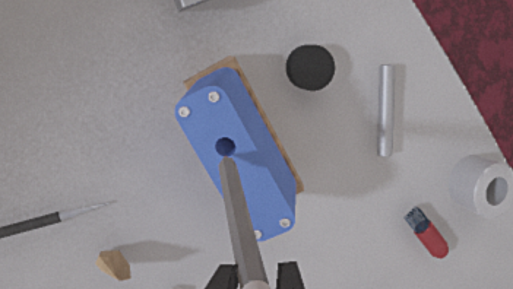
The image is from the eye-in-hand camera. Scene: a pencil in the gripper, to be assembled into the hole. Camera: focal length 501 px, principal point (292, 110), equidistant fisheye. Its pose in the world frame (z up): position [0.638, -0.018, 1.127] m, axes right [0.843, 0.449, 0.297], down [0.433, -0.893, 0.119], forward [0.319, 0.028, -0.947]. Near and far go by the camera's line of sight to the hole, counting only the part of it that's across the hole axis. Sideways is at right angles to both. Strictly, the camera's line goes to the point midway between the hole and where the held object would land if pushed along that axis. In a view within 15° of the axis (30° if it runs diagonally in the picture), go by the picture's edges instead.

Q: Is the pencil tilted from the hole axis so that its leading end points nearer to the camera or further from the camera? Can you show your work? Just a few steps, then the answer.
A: Leading end at (225, 156)
50 mm back along its center line: (236, 206)
If it were straight, that would be at (205, 207)
The difference has a component of 10.6 px nearer to the camera
At about 2.36 px/mm, that's 10.6 / 2.36 = 4.5 mm
Its back end leans asin(4.5 / 50) = 5° that way, so its leading end points further from the camera
Final answer: Further
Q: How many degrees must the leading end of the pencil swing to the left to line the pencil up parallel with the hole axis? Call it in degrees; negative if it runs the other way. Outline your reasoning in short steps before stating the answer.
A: Leading end at (225, 156)
50 mm back along its center line: (236, 206)
If it were straight, that would be at (205, 207)
The difference has a component of 27.6 px to the right
At about 2.73 px/mm, that's 27.6 / 2.73 = 10.1 mm
Its back end leans asin(10.1 / 50) = 12° that way, so its leading end points to the left
Final answer: -12
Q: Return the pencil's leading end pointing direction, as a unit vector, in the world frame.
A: [0.01, 0.19, -0.98]
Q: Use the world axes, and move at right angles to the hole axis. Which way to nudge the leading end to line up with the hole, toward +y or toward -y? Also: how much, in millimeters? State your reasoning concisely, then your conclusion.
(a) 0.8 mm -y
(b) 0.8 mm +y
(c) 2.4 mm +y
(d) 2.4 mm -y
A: Move to the right ≈ -1.7 mm, along [0.97, 0.08, 0.23]
Move further from the camera ≈ -2.7 mm, along [0.14, -0.95, -0.27]
y: -1.7 × 0.08 + -2.7 × -0.95 = 2.4 mm
Final answer: c
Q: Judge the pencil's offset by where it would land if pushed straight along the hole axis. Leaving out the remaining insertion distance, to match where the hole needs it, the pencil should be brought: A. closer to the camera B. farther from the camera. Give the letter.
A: A
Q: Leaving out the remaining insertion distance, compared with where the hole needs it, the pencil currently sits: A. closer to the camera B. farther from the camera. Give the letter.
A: B
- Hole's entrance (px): (225, 147)
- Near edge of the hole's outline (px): (229, 138)
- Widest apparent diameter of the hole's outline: 21 px
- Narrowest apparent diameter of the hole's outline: 19 px
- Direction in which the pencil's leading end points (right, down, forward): [-0.20, -0.28, 0.94]
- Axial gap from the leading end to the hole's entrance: 4.0 mm
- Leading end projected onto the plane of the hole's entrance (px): (226, 153)
